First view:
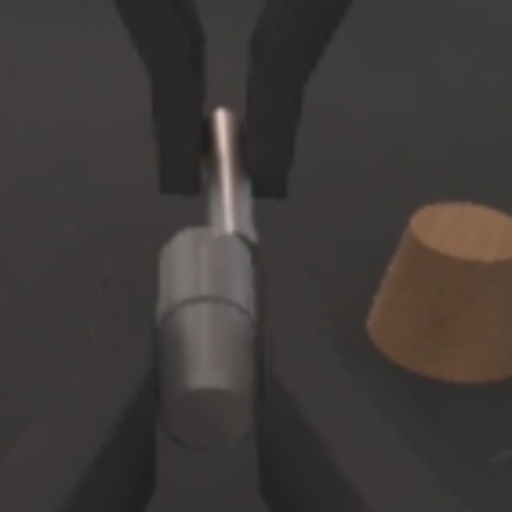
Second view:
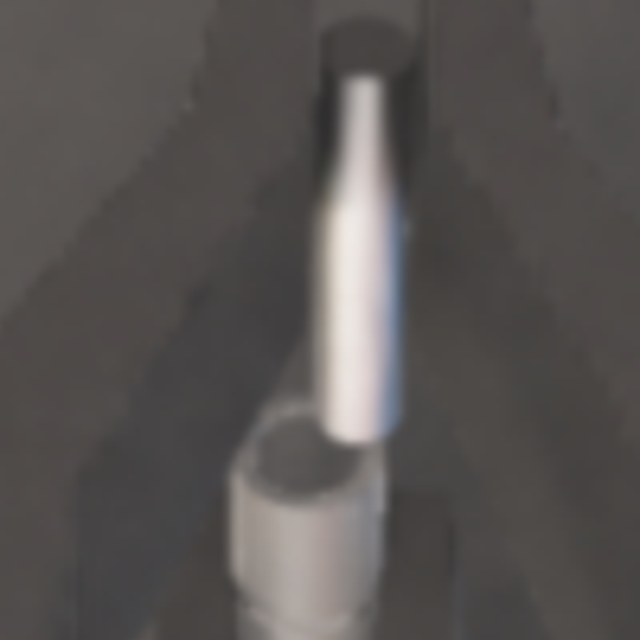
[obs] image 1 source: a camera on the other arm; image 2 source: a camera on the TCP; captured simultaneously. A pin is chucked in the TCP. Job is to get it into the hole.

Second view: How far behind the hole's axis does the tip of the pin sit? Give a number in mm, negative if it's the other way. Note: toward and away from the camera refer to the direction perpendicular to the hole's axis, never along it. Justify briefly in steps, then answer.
The second view: tip at (357, 408), hole at (308, 449)
The first view: tip at (232, 252), hole at (205, 264)
Let g be the gap along the axis, d the offset away from the second view's camera, and s the offset to the right in the second view
s ≈ 4.2 mm
In the second view it looks 3.6 mm out along the axis: 0.64 g + 0.77 d - 0.01 s = 3.6
In the first view it looks 1.8 mm out along the axis: 0.56 g - 0.83 d - 0.05 s = 1.8
Solving: g = 4.7 mm, d = 0.8 mm
Final answer: +0.8
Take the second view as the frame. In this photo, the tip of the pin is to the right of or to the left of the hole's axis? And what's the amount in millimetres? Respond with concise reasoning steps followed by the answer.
Tip at (357, 408), hole at (308, 449)
Gap along the axis ≈ 4.8 mm
Pushed straight in, it lands at (356, 443)
Its miss has a component of 47.4 px to the right
Scale that way ≈ 11.39 px/mm
Offset = 47.4 / 11.39 = 4.2 mm
Final answer: 4.2 mm right
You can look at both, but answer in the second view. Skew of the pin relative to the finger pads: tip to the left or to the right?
Right
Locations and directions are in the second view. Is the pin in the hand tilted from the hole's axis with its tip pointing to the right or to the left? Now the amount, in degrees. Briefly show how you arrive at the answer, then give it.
Tip at (357, 408)
30 mm back along its center line: (363, 152)
If it were straight, that would be at (365, 153)
The difference has a component of 2.8 px to the left
At about 12.98 px/mm, that's 2.8 / 12.98 = 0.2 mm
Its tail end leans asin(0.2 / 30) = 0° that way
Final answer: 0°
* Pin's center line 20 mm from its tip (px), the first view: (227, 186)
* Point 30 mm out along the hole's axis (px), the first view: (202, 165)
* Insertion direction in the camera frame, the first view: [-0.02, 0.59, -0.81]
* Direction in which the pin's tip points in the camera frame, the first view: [-0.02, 0.59, -0.81]
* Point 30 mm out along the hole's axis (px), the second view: (311, 204)
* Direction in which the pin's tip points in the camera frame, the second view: [0.02, 0.76, 0.65]
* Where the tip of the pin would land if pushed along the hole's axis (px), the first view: (233, 269)
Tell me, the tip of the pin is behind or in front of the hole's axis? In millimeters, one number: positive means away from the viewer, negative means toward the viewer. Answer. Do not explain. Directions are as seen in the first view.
+1.1
